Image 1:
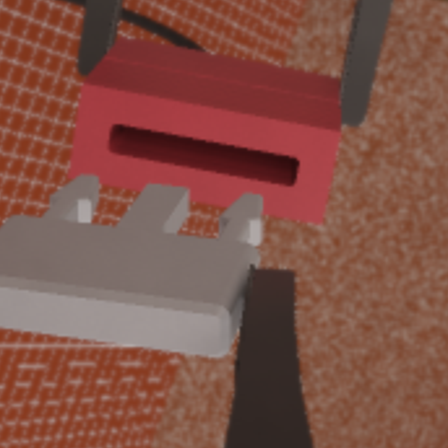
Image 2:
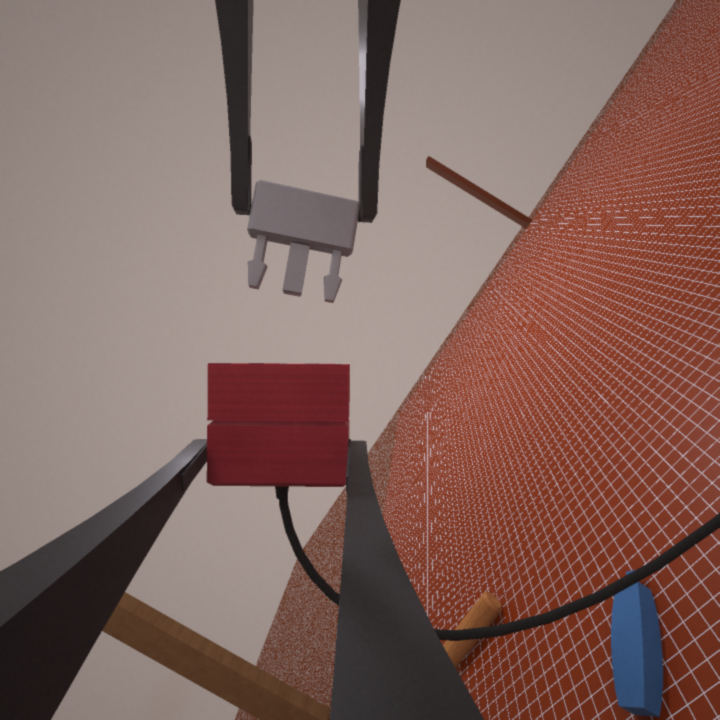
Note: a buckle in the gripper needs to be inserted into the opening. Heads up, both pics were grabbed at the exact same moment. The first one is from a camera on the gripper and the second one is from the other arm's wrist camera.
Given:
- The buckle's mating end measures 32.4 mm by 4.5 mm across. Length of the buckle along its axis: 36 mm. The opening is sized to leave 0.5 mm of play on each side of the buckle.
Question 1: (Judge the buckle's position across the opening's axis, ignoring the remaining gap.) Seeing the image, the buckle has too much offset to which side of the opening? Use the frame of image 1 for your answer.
The left
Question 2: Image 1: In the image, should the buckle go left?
No
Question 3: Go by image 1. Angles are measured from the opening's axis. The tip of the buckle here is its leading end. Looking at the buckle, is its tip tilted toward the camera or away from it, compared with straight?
toward
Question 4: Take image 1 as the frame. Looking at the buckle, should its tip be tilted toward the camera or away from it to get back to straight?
away
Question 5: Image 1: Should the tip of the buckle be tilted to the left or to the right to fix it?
The tip should be tilted to the left.
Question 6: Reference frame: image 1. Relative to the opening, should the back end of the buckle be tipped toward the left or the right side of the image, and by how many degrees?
Toward the right side, 7 degrees
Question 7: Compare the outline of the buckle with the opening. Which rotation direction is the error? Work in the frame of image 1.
Counterclockwise
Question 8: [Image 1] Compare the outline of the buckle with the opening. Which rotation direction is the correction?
Clockwise
